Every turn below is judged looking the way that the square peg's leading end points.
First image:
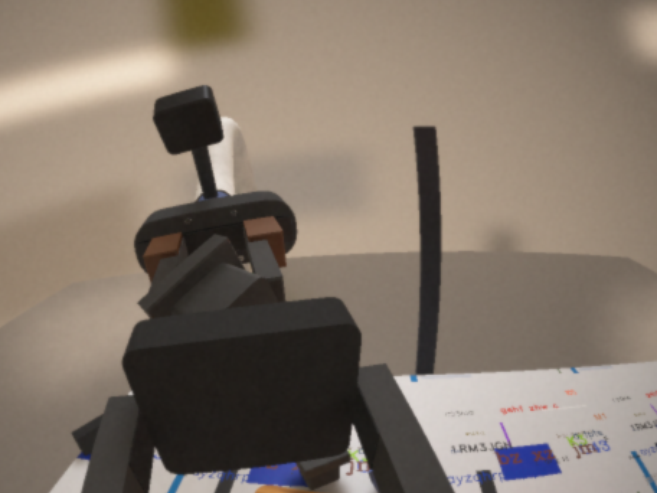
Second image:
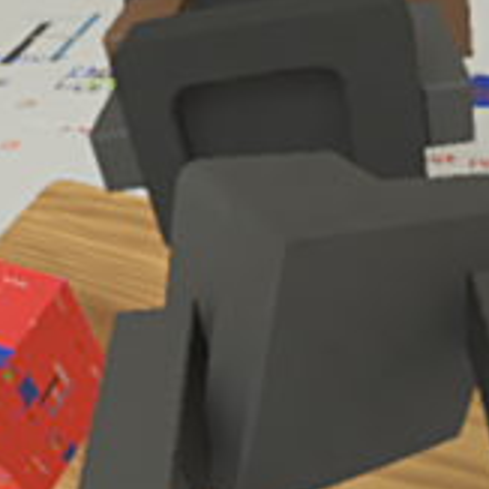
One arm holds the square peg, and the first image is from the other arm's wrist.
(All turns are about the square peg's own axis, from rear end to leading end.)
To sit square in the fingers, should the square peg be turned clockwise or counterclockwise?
Counterclockwise
